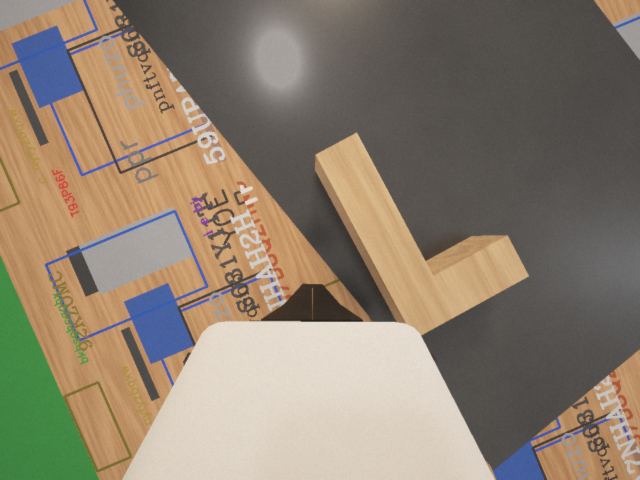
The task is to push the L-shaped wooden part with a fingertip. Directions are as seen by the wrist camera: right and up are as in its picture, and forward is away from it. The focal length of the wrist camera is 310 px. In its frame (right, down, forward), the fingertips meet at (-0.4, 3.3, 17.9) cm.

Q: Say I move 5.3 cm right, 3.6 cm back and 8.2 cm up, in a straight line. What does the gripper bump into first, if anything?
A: The L-shaped wooden part

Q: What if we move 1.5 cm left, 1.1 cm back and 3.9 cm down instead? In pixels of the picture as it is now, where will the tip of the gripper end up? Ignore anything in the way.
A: (284, 370)
